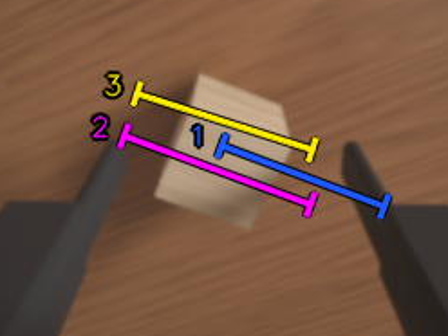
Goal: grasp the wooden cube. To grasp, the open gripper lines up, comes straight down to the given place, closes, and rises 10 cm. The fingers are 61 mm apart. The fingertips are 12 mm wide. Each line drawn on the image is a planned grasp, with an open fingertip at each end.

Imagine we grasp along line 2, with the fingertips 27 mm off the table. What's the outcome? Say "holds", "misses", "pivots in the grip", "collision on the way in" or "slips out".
holds
